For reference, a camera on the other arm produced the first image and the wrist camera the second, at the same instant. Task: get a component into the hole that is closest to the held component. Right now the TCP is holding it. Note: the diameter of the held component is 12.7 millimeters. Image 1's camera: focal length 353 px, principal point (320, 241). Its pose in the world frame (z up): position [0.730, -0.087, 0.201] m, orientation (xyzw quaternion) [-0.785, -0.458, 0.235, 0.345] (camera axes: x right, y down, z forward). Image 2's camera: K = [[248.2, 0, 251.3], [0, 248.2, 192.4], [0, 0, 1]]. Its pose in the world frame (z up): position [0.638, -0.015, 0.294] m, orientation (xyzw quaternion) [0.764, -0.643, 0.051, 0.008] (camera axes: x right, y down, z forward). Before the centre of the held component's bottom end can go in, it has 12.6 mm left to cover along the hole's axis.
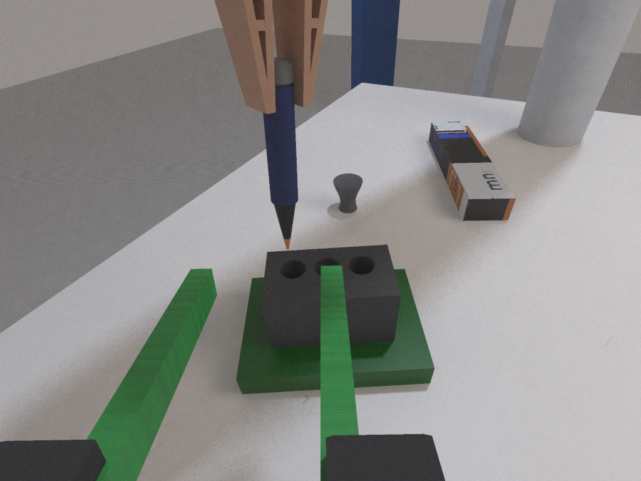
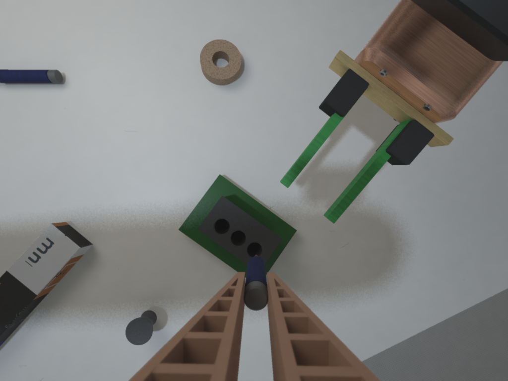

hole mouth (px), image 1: (292, 268)
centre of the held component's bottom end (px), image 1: (287, 248)
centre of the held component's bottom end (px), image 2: (256, 255)
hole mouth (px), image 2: (254, 250)
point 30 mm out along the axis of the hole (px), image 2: (258, 256)
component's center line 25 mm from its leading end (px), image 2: (256, 263)
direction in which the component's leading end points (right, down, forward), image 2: [0.02, 0.00, 1.00]
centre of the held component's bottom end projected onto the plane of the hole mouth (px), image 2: (254, 252)
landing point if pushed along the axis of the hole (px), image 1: (290, 266)
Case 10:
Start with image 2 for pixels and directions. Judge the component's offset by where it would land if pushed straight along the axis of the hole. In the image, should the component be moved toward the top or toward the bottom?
Top
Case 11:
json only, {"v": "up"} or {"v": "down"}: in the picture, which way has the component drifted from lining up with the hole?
{"v": "down"}
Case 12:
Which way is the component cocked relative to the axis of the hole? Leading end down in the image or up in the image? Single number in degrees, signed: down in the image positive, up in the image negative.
-3
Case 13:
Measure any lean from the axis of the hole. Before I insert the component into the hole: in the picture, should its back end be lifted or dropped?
Lifted
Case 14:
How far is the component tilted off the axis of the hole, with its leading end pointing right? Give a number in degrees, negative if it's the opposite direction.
6
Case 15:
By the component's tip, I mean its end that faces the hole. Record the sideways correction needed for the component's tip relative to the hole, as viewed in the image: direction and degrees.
Left, 6°
